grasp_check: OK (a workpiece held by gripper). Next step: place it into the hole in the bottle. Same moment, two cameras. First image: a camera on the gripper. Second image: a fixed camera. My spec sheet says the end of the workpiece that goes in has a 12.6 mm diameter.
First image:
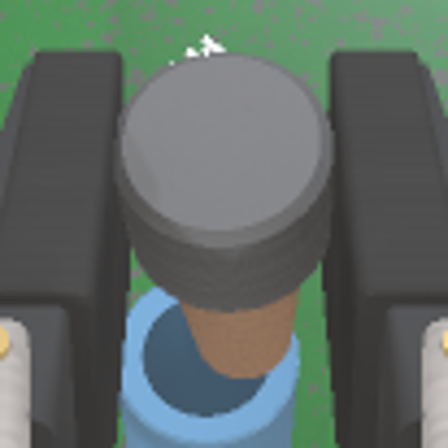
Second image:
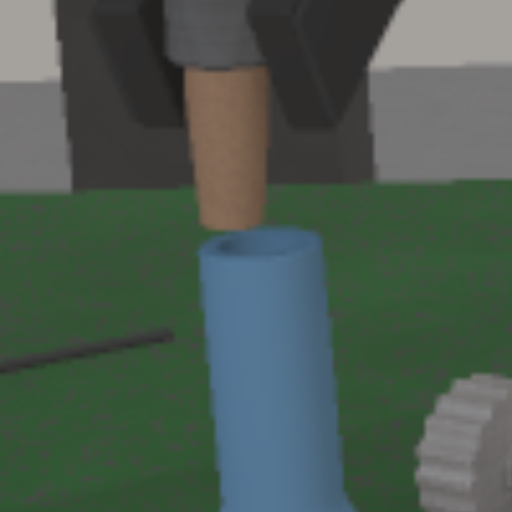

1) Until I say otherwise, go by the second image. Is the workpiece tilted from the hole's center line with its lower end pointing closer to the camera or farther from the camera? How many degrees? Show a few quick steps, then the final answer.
If it were straight, the workpiece would be seen about 76° from end-on
It's seen about 74° from end-on
Its rear end leans 76 - 74 = 2° closer to the camera, so its lower end points farther from the camera
So: farther, 2°

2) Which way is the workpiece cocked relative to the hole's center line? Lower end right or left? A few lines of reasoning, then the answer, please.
Lower end at (232, 221)
30 mm back along its center line: (224, 27)
If it were straight, that would be at (214, 27)
The difference has a component of 10.2 px right
At about 6.73 px/mm, that's 10.2 / 6.73 = 1.5 mm
Its rear end leans asin(1.5 / 30) = 3° that way, so its lower end points left
So: left

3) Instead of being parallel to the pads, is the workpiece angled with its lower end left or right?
left

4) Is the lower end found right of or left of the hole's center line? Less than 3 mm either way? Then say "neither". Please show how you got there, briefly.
Lower end at (232, 221), hole at (259, 243)
Gap along the axis ≈ 3.5 mm
Pushed straight in, it lands at (234, 244)
Its miss has a component of 25.1 px left
Scale that way ≈ 6.64 px/mm
Offset = 25.1 / 6.64 = 3.8 mm
So: left
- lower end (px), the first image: (244, 333)
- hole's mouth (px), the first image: (206, 355)
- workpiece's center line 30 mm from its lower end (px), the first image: (227, 196)
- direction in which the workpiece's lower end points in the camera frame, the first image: [0.05, 0.50, 0.87]
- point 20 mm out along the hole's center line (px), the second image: (248, 114)
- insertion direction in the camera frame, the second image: [0.09, 0.97, 0.22]
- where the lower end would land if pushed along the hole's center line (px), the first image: (243, 347)
